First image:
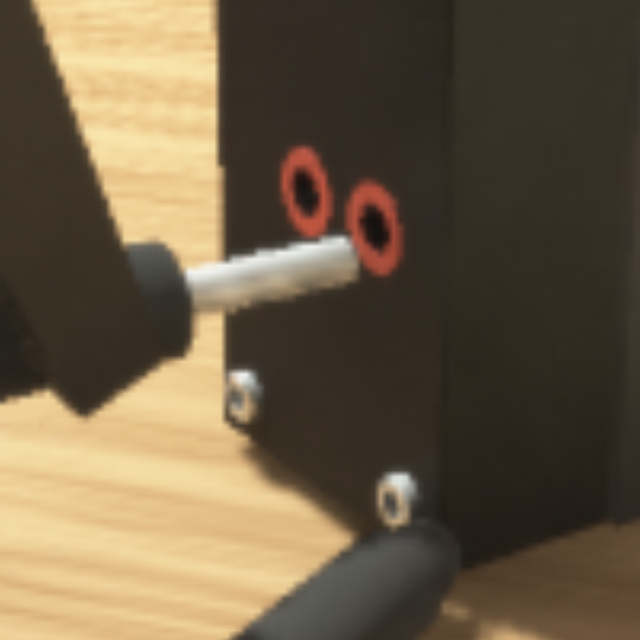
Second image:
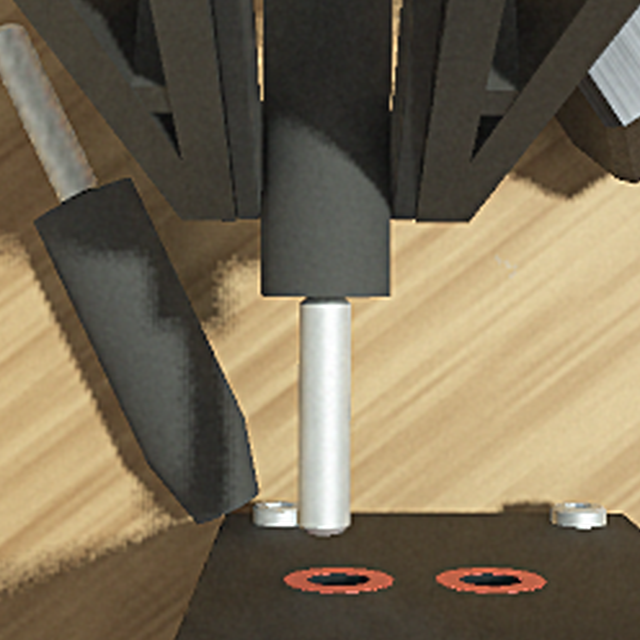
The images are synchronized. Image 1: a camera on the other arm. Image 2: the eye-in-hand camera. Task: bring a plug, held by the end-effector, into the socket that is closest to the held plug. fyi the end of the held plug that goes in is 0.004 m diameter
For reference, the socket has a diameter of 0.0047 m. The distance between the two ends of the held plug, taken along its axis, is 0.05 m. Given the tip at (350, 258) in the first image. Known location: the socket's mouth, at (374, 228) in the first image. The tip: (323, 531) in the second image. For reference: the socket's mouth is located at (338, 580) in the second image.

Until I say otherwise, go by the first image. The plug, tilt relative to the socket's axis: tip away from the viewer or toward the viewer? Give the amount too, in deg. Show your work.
If it were straight, the plug would be seen about 60° from end-on
It's seen about 60° from end-on
Its tail end leans 60 - 60 = 0°
Answer: 0°
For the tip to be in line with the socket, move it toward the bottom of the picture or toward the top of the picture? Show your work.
Tip at (350, 258), socket at (374, 228)
Gap along the axis ≈ 3.3 mm
Pushed straight in, it lands at (382, 251)
Its miss has a component of 24.2 px toward the bottom of the picture
Scale that way ≈ 11.44 px/mm
Offset = 24.2 / 11.44 = 2.1 mm
Answer: Up
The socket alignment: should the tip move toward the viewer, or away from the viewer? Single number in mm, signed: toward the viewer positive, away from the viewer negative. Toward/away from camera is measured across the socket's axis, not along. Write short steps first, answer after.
The first image: tip at (350, 258), socket at (374, 228)
The second image: tip at (323, 531), socket at (338, 580)
Let g be the gap along the axis, d the offset away from the first image's camera, and s the offset downward in the first image
s ≈ 2.1 mm
In the first image it looks 2.6 mm out along the axis: 0.85 g + 0.52 d = 2.6
In the second image it looks -1.2 mm across the axis (right is positive): 0.91 d - 0.41 s = -1.2
Solving: g = 3.3 mm, d = -0.4 mm
Answer: -0.4
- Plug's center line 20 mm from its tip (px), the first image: (142, 304)
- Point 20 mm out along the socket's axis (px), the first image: (171, 272)
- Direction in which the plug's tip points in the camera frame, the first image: [0.80, -0.20, 0.56]
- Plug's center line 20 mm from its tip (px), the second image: (325, 270)
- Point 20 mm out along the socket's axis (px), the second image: (340, 313)
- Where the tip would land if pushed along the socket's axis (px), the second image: (323, 574)
